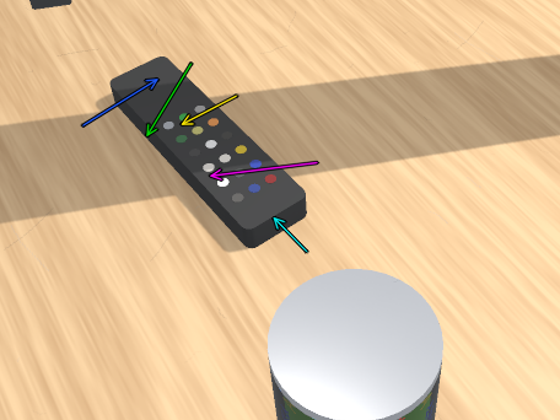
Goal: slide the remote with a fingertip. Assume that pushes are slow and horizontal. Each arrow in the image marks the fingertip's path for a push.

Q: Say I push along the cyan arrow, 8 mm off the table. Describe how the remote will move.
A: It slides along with almost no turn.
